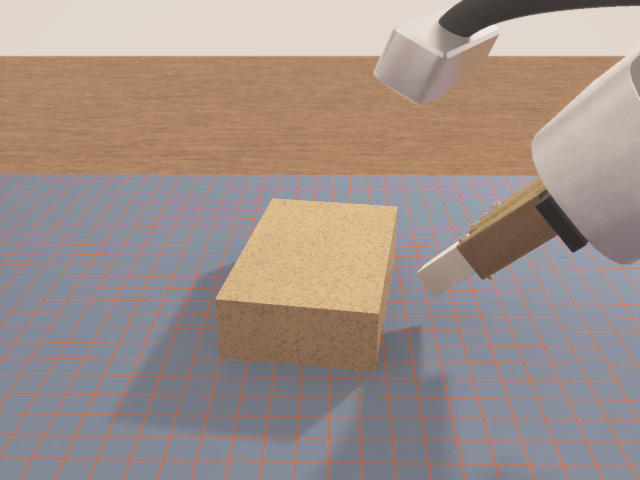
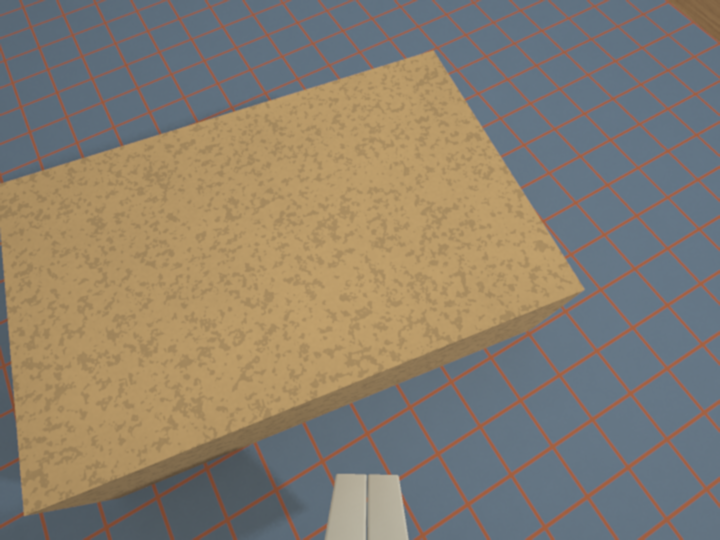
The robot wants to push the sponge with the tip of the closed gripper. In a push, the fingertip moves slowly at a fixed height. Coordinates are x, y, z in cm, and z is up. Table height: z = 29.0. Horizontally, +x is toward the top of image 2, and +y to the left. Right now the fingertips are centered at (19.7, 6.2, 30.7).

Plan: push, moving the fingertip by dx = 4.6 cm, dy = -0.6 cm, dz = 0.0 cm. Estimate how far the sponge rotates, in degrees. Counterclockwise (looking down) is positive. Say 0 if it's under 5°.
23

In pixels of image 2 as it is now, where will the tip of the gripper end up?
(392, 279)
